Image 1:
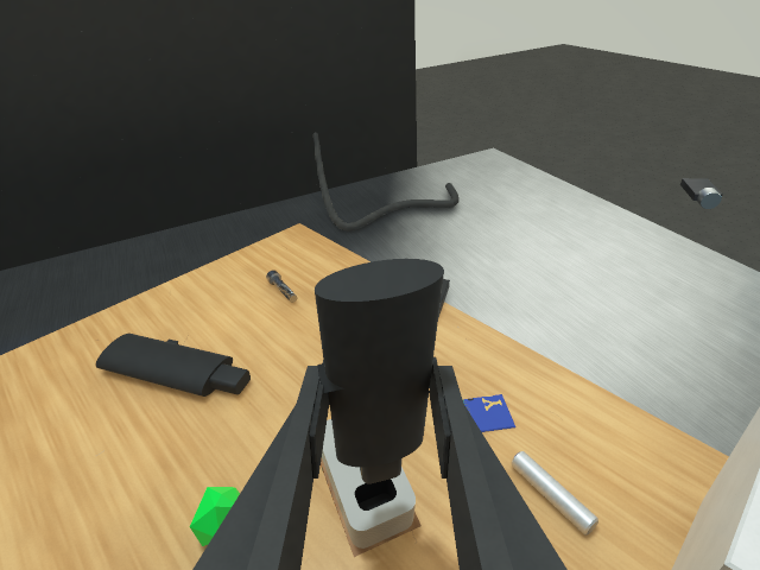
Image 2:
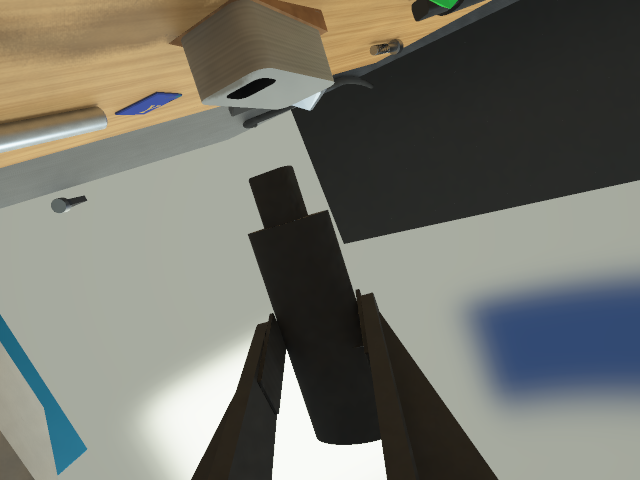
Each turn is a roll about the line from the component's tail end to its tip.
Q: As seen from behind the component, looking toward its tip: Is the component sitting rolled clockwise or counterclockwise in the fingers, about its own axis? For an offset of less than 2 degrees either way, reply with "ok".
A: counterclockwise
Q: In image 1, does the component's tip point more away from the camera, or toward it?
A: away
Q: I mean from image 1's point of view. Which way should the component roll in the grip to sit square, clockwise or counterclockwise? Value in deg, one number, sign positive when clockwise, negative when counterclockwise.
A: 14
